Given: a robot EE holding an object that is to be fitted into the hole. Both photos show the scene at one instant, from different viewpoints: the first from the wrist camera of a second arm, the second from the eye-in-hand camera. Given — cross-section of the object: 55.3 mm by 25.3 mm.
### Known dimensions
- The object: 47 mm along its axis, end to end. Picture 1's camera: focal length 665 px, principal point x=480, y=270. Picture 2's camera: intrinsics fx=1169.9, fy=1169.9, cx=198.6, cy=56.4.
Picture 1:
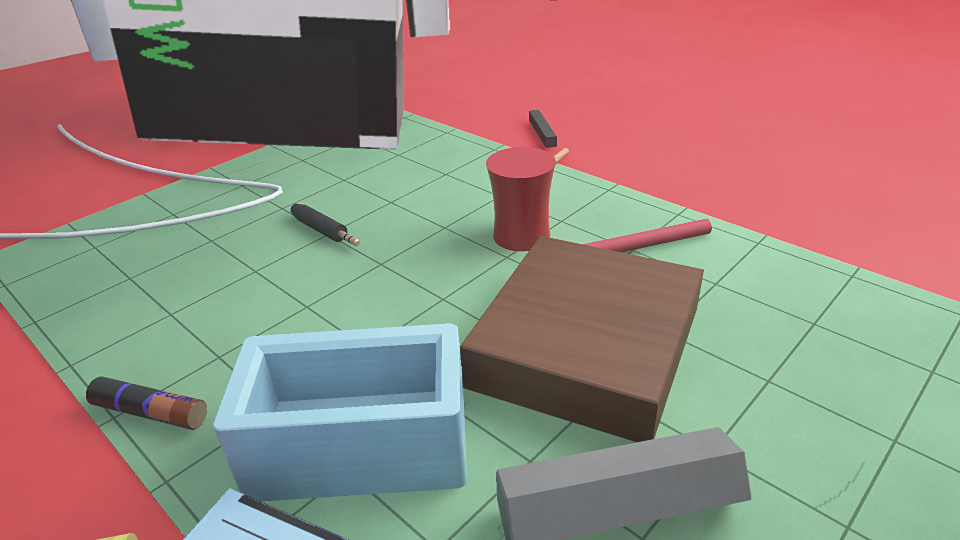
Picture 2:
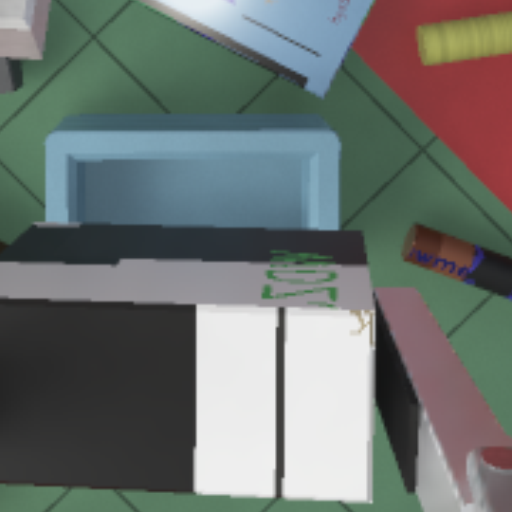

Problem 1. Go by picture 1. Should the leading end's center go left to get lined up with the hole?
No
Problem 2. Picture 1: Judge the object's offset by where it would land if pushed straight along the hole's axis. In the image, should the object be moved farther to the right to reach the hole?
Yes
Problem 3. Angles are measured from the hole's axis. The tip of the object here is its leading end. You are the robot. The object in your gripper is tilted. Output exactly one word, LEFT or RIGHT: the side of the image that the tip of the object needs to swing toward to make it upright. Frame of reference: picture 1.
RIGHT
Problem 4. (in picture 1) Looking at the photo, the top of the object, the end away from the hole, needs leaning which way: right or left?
left
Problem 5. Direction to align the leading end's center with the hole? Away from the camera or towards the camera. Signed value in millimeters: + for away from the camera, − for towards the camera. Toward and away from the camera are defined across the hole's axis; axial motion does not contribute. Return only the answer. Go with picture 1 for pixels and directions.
2.2
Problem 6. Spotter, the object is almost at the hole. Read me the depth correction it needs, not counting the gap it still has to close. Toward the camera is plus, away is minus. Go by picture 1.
-2.2 mm
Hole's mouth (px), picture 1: x=344, y=371
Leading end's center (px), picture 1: x=281, y=123
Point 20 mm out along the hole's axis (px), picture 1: x=332, y=321
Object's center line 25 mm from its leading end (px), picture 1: x=268, y=11
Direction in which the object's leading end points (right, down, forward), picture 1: [-0.06, 0.82, 0.57]
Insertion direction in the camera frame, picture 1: [0.05, 0.82, 0.58]
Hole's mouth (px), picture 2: x=193, y=214
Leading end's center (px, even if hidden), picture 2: x=196, y=298
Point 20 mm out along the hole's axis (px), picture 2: x=192, y=233
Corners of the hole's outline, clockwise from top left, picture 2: x=75, y=161, x=310, y=160, x=309, y=268, x=76, y=268
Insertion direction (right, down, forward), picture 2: [0.00, -0.07, 1.00]
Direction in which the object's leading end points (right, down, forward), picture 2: [0.10, -0.08, 0.99]
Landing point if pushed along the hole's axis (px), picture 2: x=196, y=204
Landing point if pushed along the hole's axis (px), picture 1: x=340, y=377
